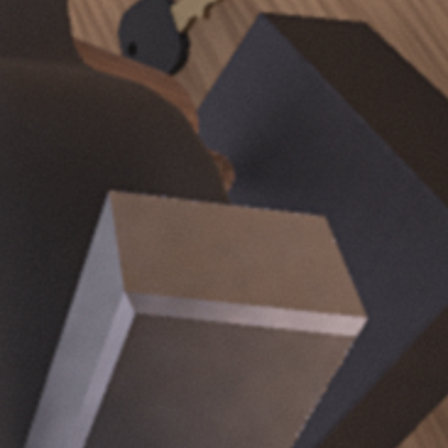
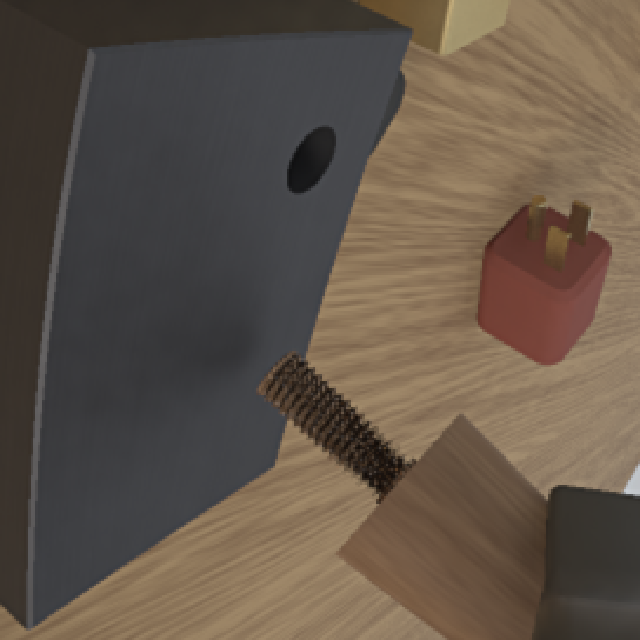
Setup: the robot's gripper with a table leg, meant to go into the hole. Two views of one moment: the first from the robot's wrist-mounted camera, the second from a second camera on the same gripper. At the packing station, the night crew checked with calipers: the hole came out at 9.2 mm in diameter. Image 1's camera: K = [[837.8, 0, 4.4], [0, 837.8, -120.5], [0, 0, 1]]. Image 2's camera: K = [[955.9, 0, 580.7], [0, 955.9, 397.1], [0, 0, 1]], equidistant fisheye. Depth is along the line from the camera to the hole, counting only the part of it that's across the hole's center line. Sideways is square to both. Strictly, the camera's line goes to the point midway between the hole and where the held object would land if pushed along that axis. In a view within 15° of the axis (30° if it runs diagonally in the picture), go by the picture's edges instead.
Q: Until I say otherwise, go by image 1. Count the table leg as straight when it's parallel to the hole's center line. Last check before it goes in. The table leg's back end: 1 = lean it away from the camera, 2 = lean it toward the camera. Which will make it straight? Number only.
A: 1

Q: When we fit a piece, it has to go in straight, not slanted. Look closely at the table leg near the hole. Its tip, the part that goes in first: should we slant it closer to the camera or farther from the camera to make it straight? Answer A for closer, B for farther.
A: A

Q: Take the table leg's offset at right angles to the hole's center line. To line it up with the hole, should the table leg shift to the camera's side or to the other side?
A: the other side

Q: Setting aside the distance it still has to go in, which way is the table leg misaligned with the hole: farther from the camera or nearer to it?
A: Nearer

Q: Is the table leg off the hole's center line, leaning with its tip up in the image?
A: No

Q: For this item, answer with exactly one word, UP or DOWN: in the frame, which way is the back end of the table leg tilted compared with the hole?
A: UP
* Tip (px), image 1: (216, 176)
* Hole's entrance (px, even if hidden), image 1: (159, 275)
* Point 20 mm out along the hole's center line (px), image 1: (79, 286)
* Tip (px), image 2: (275, 370)
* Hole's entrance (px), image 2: (311, 160)
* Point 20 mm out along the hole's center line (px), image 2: (444, 234)
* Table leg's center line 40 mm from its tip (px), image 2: (498, 571)
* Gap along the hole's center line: 0.39 cm
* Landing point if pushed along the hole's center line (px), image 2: (254, 356)
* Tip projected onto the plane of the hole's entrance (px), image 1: (231, 175)

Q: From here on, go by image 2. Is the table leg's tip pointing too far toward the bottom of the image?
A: No

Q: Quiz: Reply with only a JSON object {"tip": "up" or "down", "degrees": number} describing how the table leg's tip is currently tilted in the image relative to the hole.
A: {"tip": "up", "degrees": 10.5}
